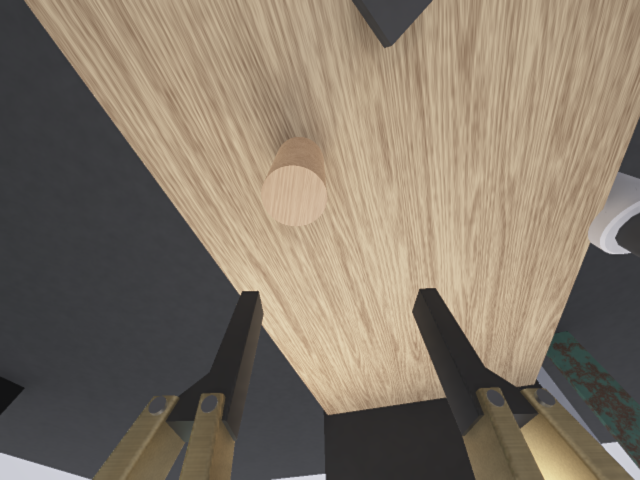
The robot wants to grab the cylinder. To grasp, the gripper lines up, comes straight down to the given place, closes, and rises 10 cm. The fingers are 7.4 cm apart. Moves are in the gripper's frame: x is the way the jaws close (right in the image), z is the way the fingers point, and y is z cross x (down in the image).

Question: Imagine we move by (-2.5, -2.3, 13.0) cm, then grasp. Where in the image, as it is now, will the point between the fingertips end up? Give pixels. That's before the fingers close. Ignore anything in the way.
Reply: (298, 167)

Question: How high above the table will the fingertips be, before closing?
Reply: 6.0 cm

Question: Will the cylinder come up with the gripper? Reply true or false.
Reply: true

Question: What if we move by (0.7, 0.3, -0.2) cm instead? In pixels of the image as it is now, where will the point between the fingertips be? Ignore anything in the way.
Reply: (354, 309)

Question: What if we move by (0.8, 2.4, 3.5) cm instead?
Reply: (345, 285)
